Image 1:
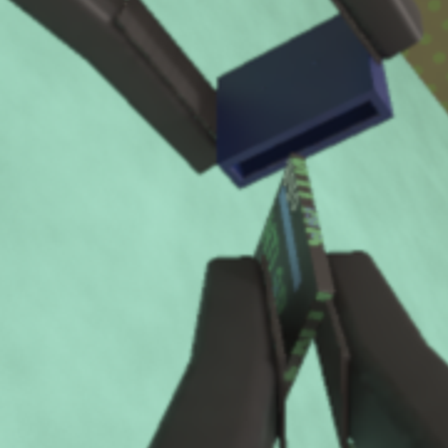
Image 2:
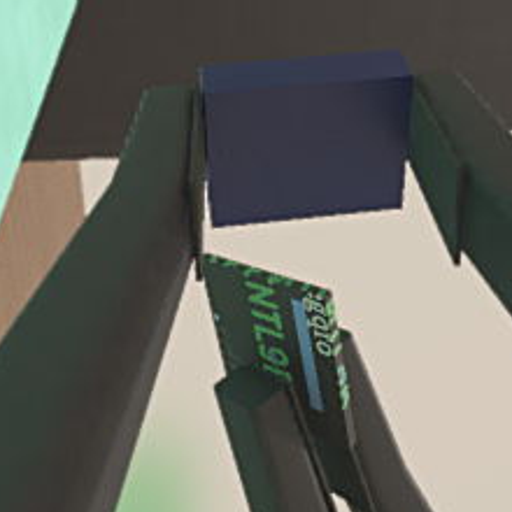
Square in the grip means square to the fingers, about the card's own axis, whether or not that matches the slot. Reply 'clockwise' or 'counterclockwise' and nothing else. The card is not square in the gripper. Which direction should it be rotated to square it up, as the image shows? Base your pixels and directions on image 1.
counterclockwise
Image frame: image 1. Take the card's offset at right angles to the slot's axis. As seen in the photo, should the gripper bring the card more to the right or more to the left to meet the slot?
It should bring it more to the right.
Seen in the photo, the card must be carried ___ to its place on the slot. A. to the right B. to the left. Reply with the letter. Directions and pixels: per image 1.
A
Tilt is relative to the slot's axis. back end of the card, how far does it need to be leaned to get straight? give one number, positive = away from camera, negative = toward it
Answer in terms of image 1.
+10.1°
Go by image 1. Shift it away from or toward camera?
Toward
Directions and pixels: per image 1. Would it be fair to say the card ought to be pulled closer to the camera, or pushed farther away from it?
pulled
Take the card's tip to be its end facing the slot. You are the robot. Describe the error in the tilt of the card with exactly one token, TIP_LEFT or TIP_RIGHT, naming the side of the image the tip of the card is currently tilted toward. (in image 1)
TIP_LEFT
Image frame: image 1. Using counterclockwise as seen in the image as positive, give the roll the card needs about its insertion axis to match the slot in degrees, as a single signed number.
-40.9
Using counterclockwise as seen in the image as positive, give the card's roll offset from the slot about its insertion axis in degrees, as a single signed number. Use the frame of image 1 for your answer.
40.9
